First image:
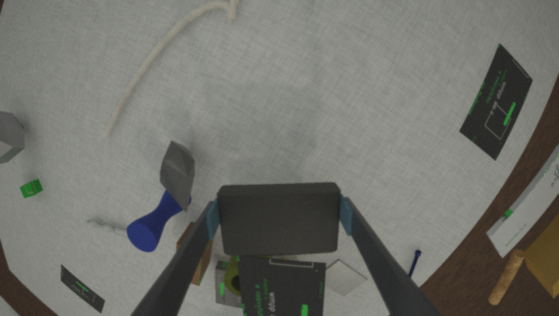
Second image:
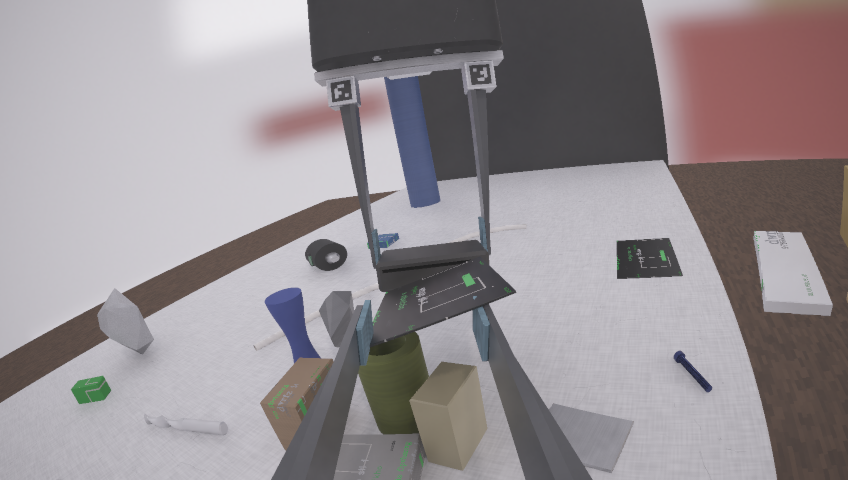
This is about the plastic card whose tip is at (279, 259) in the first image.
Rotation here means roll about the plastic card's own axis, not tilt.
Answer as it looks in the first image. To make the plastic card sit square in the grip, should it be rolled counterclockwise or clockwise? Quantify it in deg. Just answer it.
19° counterclockwise
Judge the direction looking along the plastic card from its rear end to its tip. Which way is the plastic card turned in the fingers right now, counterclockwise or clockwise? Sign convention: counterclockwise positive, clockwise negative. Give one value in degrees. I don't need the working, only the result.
19
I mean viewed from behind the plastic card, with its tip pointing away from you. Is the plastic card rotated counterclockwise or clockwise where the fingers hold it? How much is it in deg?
19° counterclockwise
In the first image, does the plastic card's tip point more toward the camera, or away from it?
Toward
